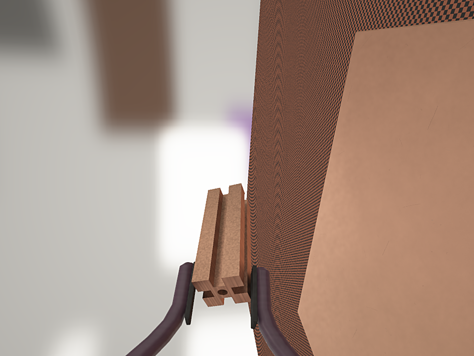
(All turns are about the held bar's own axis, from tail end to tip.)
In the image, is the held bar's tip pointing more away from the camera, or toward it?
Away

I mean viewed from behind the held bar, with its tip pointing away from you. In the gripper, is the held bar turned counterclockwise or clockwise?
Counterclockwise

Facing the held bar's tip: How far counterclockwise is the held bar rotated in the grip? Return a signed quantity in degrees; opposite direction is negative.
-20.0

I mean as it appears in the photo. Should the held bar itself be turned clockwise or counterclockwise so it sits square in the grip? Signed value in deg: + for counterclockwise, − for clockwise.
-20.0
